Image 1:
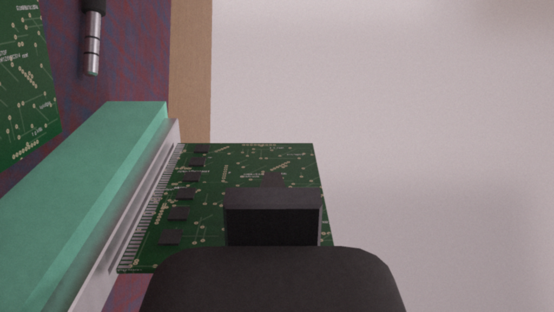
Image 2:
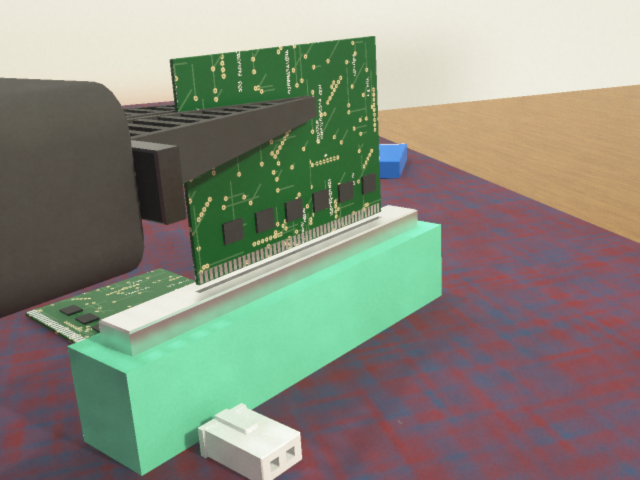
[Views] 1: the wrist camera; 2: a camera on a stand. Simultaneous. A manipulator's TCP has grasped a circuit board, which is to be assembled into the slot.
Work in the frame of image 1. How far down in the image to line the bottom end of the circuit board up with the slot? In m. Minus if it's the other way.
0.000
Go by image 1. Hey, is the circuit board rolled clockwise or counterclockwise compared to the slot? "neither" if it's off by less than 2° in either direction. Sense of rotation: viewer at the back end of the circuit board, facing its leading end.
neither
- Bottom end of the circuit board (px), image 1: (154, 192)
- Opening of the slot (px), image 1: (149, 192)
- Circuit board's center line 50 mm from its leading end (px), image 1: (279, 192)
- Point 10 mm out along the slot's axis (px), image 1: (174, 192)
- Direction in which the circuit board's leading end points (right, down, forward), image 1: [-1.00, 0.00, -0.01]
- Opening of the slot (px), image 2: (301, 249)
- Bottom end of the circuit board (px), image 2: (300, 243)
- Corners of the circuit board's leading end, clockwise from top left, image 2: (201, 282), (374, 212), (377, 213), (204, 283)
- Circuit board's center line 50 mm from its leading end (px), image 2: (290, 99)
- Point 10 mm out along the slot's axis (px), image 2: (299, 222)
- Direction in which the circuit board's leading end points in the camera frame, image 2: [0.05, 0.95, 0.30]
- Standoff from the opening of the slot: 0.002 m
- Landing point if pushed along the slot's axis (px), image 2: (300, 249)
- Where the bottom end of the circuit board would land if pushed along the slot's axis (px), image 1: (149, 192)
